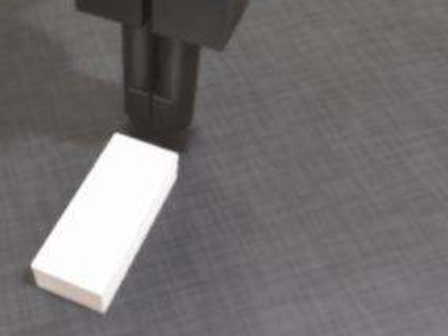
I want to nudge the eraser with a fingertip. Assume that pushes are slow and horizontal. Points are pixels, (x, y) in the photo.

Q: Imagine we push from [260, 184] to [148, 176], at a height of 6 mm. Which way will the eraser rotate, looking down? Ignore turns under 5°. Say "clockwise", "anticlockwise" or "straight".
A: anticlockwise
